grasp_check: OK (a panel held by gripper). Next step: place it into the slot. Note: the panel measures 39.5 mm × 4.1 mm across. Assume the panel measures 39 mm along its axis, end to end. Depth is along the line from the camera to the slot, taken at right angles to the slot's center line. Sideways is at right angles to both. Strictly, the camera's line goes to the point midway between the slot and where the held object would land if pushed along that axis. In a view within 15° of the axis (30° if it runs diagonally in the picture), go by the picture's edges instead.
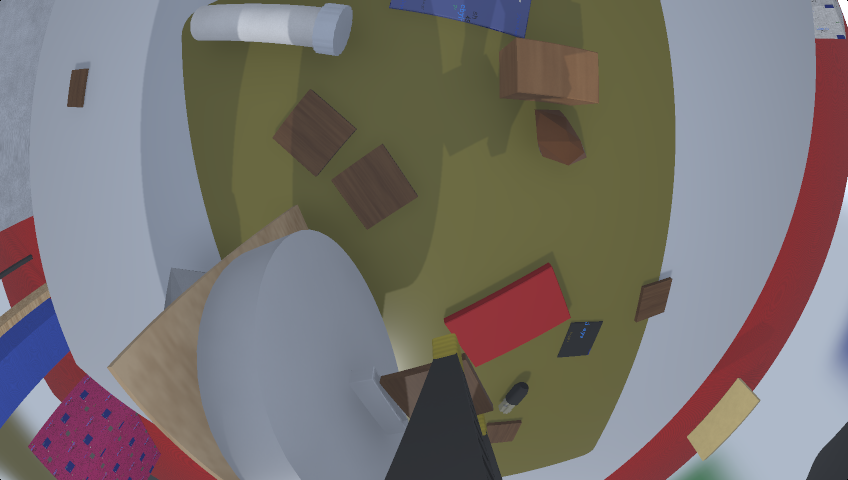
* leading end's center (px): [400, 404]
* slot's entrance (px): [392, 401]
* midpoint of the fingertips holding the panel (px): [461, 381]
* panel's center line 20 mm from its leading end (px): [440, 395]
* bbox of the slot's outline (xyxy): [374, 370, 407, 427]
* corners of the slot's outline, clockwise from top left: [375, 370], [407, 420], [407, 427], [374, 378]
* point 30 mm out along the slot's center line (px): [453, 387]
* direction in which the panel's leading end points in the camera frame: [-0.91, 0.37, 0.19]
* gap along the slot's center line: 3.5 mm
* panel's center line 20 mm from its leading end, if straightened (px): [441, 395]
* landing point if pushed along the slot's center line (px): [393, 406]
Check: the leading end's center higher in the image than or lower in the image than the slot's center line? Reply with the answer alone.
lower
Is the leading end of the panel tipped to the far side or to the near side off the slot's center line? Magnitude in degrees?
far side, 8 degrees
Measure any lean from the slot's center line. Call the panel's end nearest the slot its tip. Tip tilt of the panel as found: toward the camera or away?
As found, the tip is tilted 8° away from the camera.
